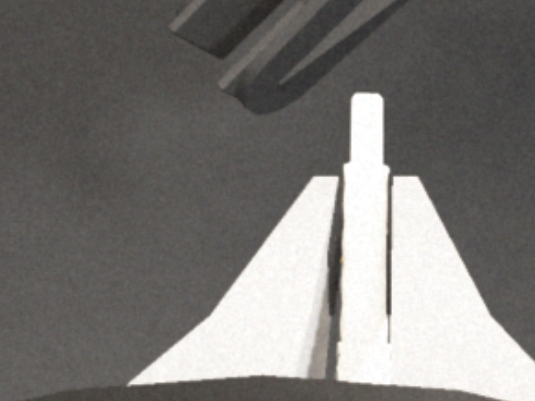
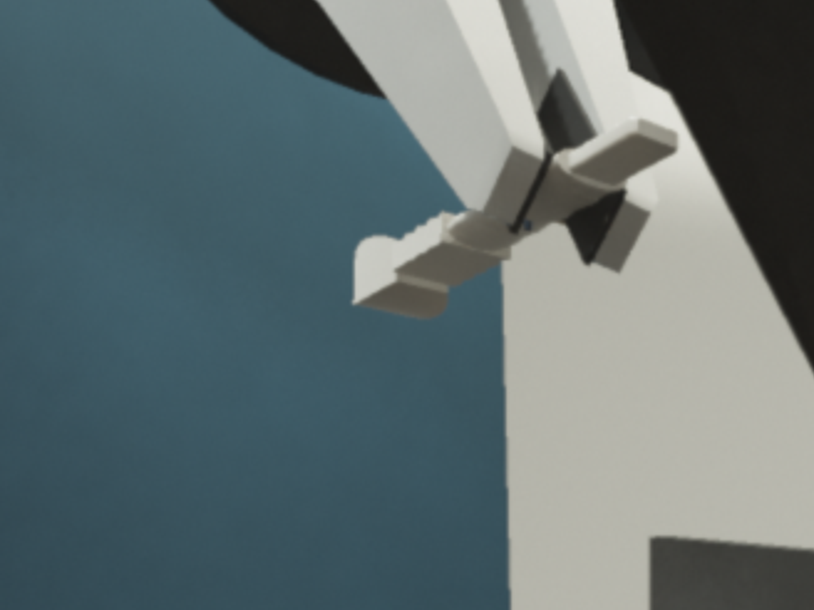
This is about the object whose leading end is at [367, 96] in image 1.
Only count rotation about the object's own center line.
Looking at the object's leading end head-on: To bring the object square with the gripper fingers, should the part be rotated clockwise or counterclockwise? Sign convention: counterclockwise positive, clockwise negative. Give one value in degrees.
-8
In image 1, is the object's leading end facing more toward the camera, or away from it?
away
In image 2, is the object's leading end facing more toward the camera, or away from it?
toward
